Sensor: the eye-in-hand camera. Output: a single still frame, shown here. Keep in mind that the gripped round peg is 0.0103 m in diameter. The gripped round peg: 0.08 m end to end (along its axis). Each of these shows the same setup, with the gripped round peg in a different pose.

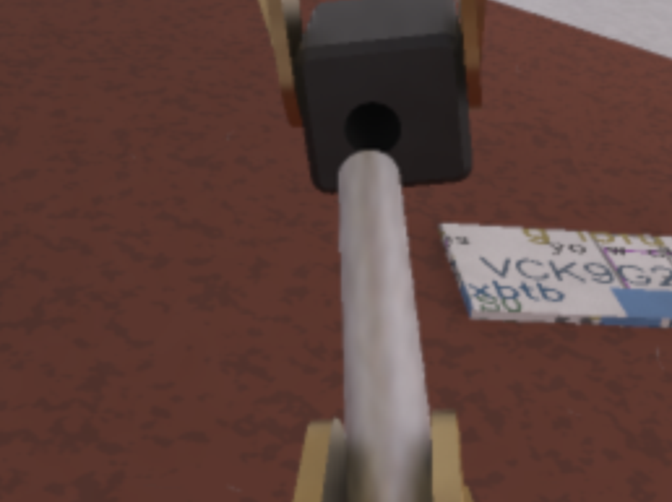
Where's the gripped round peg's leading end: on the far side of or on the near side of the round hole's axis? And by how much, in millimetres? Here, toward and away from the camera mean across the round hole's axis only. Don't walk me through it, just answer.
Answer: 0.1 mm to the near side
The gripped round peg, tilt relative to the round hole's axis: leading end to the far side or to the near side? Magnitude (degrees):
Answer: 8° to the near side
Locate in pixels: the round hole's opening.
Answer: (372, 129)
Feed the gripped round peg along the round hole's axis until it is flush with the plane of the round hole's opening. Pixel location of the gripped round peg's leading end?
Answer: (373, 128)
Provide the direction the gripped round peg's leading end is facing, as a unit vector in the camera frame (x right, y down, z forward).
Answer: [-0.06, -0.53, 0.84]

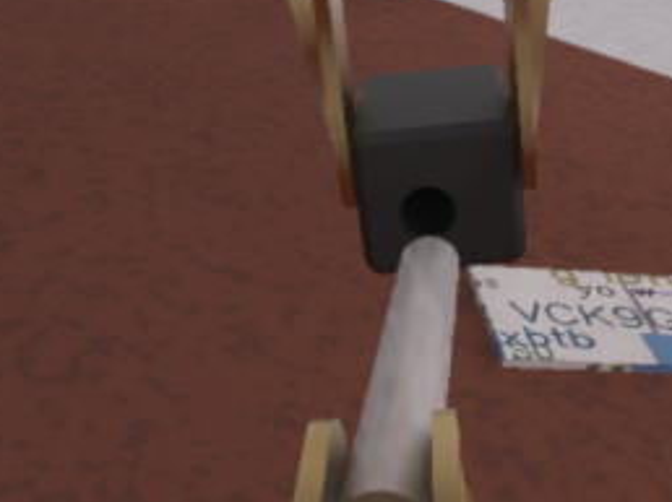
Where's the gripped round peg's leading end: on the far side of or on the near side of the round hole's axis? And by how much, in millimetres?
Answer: 1.6 mm to the far side
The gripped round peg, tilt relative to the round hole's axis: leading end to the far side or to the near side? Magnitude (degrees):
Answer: 7° to the far side
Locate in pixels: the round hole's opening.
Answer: (427, 212)
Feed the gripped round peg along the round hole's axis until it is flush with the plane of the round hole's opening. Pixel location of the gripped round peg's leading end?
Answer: (428, 220)
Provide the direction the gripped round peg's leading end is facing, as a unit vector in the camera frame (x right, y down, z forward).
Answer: [0.09, -0.29, 0.95]

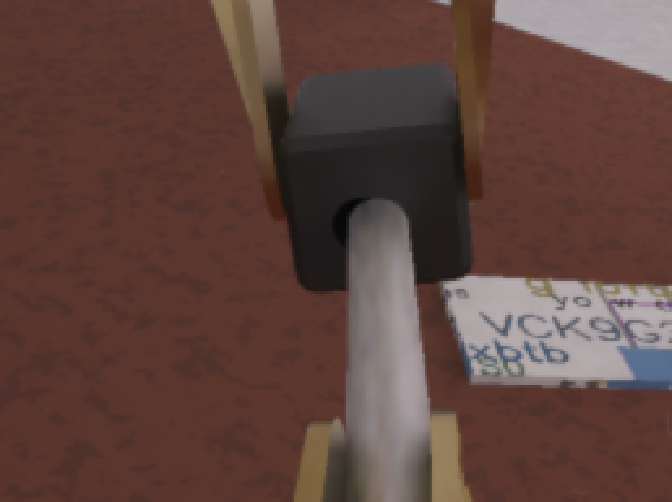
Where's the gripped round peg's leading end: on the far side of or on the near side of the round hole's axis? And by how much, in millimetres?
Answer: 0.5 mm to the near side
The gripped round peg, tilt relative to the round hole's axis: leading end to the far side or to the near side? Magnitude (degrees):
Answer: 0°
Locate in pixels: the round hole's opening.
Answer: (363, 225)
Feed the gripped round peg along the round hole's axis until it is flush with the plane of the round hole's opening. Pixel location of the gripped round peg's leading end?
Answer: (378, 224)
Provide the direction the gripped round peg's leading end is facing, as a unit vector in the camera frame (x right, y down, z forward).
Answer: [-0.04, -0.40, 0.91]

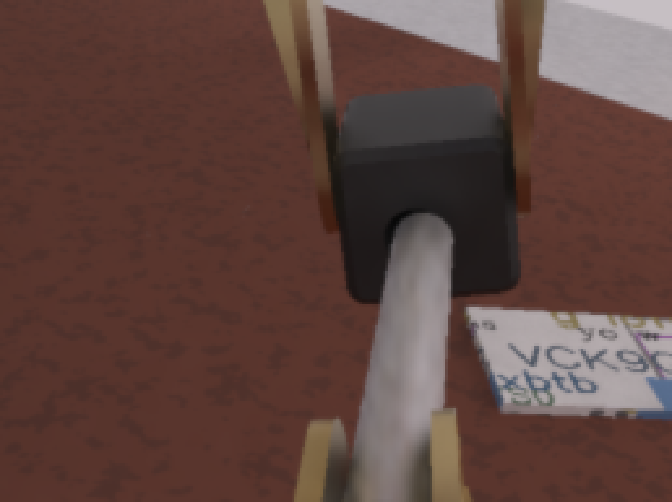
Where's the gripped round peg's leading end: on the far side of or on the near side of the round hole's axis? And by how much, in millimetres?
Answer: 1.1 mm to the near side
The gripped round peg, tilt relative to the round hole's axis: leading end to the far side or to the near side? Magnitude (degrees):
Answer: 0°
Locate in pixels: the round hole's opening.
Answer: (414, 237)
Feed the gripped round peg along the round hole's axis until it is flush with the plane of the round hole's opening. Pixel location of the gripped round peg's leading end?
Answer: (423, 231)
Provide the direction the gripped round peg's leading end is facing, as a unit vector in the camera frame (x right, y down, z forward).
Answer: [0.07, -0.36, 0.93]

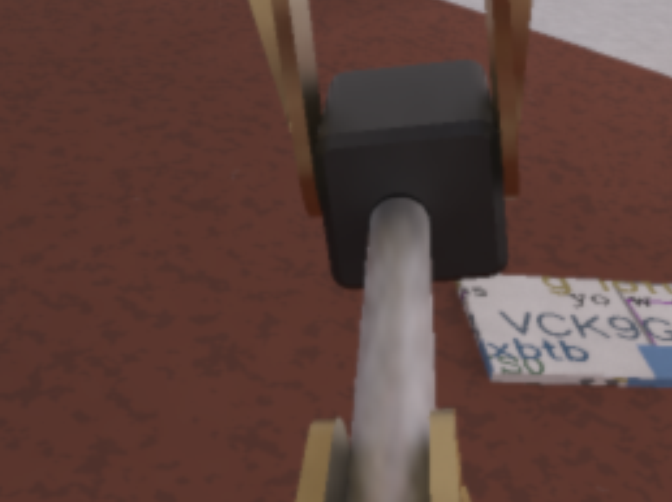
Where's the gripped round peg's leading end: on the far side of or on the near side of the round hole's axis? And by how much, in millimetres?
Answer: 0.0 mm
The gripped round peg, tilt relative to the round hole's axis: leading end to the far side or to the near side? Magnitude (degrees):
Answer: 0°
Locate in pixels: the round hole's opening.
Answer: (399, 222)
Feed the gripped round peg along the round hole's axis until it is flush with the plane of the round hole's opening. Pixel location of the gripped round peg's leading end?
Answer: (399, 222)
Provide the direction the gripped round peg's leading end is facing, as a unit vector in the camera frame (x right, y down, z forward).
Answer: [0.01, -0.41, 0.91]

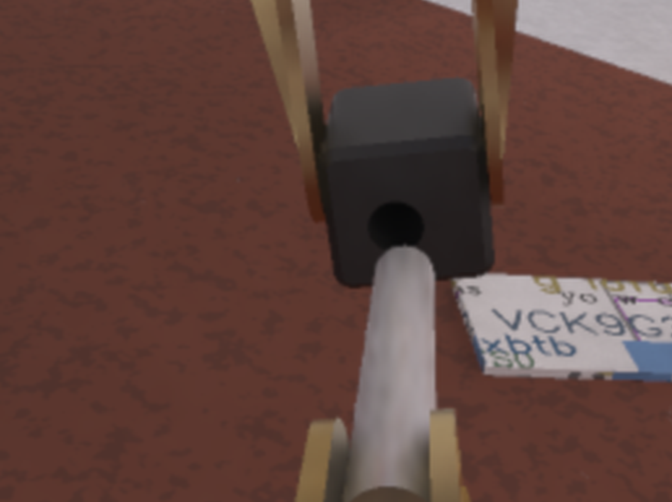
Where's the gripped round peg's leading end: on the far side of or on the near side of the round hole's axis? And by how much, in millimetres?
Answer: 0.6 mm to the far side
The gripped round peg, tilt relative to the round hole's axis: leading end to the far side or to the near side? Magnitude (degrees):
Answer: 9° to the far side
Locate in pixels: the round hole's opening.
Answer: (395, 227)
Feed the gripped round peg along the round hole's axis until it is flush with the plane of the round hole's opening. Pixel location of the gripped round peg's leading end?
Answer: (404, 230)
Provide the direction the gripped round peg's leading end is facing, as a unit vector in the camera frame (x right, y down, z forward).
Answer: [0.02, -0.27, 0.96]

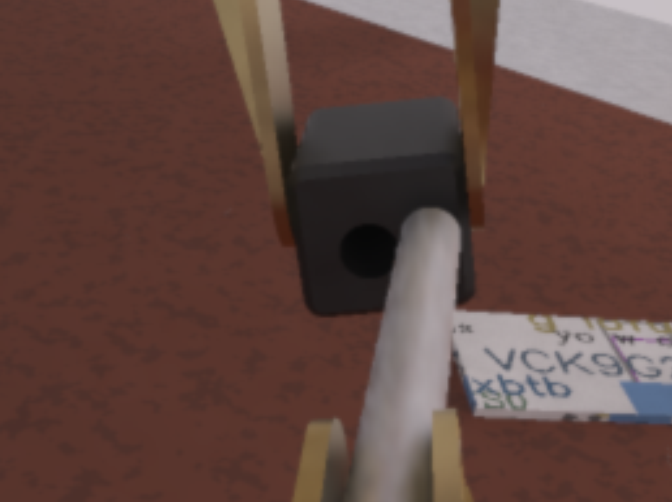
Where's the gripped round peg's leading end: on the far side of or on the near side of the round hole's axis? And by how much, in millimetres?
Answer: 5.7 mm to the near side
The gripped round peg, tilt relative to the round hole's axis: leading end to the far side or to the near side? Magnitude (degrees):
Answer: 1° to the near side
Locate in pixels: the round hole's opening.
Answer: (369, 251)
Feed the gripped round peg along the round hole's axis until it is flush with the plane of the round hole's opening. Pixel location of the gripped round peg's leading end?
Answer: (430, 224)
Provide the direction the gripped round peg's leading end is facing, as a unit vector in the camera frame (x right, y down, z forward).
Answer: [0.09, -0.38, 0.92]

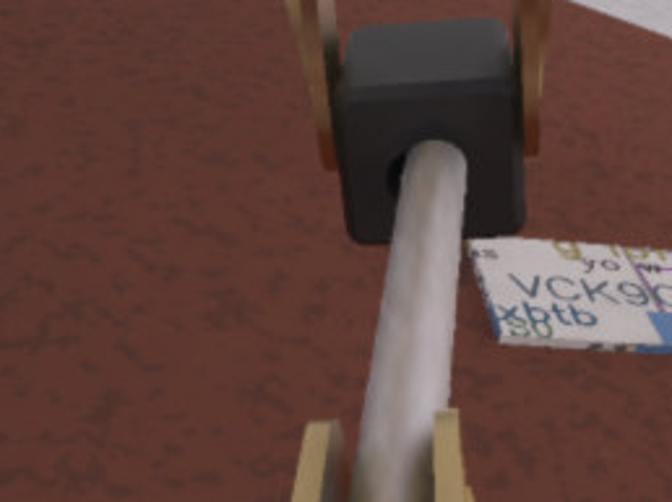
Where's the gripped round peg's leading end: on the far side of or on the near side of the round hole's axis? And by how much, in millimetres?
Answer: 3.8 mm to the near side
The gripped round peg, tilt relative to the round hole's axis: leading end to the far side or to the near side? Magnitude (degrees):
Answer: 8° to the near side
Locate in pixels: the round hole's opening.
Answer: (417, 179)
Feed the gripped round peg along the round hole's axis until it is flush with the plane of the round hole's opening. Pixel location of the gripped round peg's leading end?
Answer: (435, 159)
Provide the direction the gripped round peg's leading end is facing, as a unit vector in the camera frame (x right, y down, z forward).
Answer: [0.09, -0.56, 0.82]
